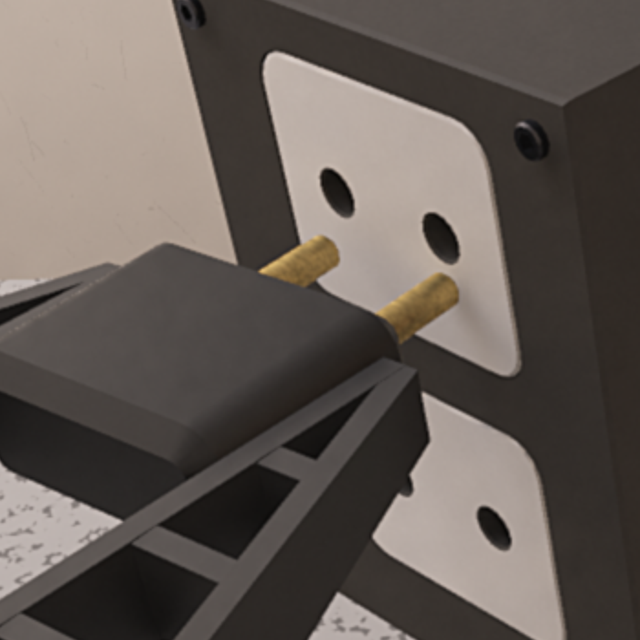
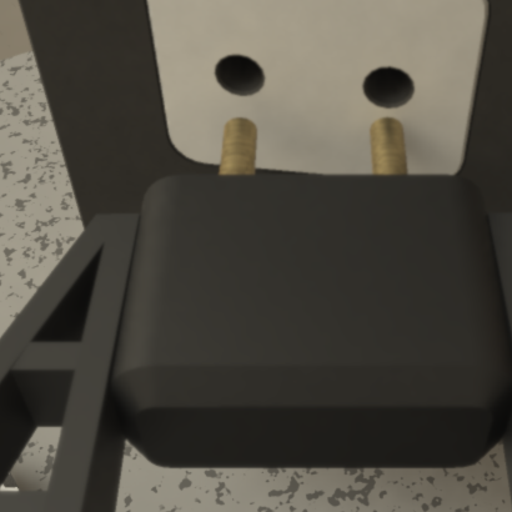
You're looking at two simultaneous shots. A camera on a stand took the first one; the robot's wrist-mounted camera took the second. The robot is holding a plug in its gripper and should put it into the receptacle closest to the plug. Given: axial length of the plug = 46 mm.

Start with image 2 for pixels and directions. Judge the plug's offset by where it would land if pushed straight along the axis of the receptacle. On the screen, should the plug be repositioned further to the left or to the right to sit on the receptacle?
It should be repositioned further to the left.

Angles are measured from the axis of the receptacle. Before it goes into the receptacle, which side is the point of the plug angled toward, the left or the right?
It's angled toward the left.

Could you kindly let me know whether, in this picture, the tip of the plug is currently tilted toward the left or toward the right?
The tip is tilted toward the left.

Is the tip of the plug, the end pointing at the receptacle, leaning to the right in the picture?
No

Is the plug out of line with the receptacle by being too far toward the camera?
No

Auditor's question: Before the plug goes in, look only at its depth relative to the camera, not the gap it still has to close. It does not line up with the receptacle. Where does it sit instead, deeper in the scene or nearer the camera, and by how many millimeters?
Deeper in the scene, 6.0 mm

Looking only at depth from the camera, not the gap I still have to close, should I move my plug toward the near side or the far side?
Toward the near side.

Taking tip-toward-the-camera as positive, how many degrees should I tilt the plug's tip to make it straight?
2 degrees

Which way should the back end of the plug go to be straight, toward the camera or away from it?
Away from the camera, by 2°.

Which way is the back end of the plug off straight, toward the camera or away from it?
Toward the camera, by 2°.
